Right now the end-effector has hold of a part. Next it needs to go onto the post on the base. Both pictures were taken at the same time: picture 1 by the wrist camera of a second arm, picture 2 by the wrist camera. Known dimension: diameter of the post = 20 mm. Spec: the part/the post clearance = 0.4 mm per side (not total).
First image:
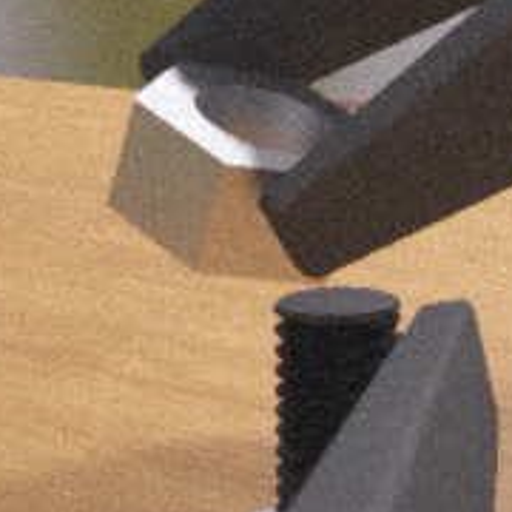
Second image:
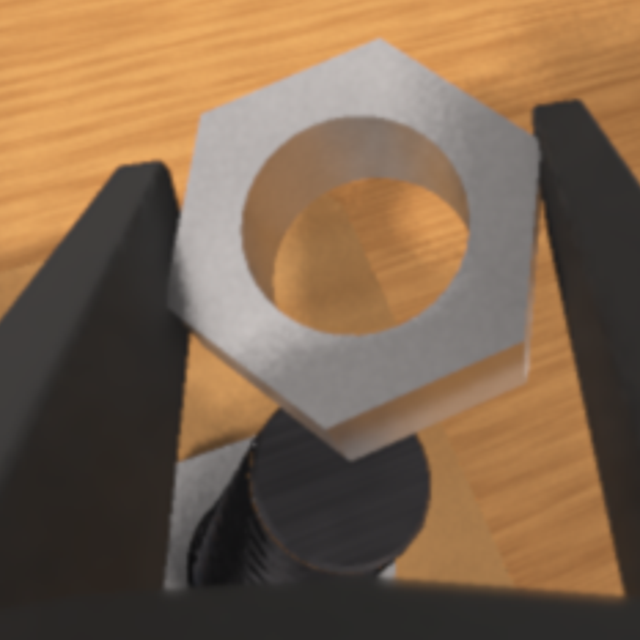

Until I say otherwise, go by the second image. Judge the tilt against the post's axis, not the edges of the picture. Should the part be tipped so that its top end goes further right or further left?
right

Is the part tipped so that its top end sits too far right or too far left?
left

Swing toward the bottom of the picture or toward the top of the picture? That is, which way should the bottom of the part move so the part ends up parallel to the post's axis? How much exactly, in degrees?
8° down

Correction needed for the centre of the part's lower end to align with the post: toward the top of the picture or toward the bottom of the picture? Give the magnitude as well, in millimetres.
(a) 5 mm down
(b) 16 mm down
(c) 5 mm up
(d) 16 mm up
b

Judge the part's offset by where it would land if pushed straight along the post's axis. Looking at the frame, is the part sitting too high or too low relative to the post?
Too high
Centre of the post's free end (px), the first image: (338, 300)
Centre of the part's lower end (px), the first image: (235, 221)
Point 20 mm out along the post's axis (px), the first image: (337, 171)
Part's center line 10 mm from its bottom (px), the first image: (254, 161)
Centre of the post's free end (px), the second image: (343, 474)
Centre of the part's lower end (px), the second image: (375, 274)
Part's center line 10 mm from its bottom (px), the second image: (363, 245)
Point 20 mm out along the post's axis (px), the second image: (395, 409)
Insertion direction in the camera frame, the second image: [-0.25, 0.54, 0.80]
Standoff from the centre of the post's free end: 14 mm
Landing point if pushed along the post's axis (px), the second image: (343, 326)
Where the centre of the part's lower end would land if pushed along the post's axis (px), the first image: (237, 313)
